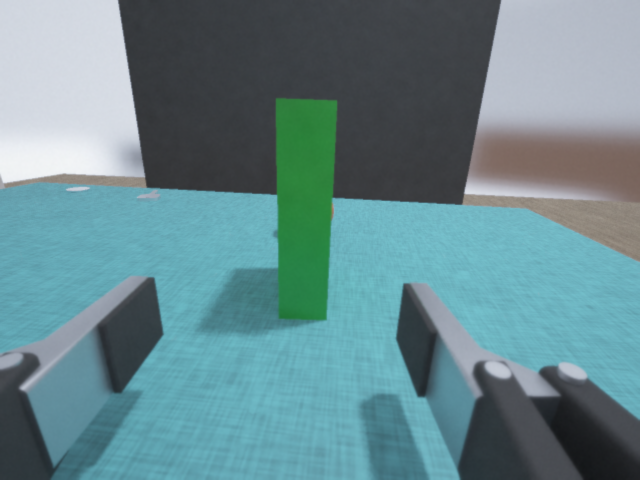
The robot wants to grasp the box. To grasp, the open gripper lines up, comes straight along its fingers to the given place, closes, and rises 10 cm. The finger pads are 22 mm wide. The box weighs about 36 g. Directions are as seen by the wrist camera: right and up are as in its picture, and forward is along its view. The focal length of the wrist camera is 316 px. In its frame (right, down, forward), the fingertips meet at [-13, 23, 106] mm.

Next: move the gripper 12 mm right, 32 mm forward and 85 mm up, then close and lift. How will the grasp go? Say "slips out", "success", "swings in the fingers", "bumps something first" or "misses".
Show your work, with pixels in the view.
Open fingertips: [224, 95] and [406, 102]
Their height above the table: 101 mm
Way in: clear.
The fingers overlap it by 18 mm from their tips.
Width at the pads: 23 mm
Once gripped, the pads press on it head-on.
Weight: about 36 g
Center of mass: [307, 206]
The pads can hold that.
Answer: success

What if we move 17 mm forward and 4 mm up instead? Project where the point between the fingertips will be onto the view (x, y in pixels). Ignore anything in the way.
[285, 290]

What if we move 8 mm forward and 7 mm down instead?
[283, 323]

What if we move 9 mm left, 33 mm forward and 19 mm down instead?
[270, 336]
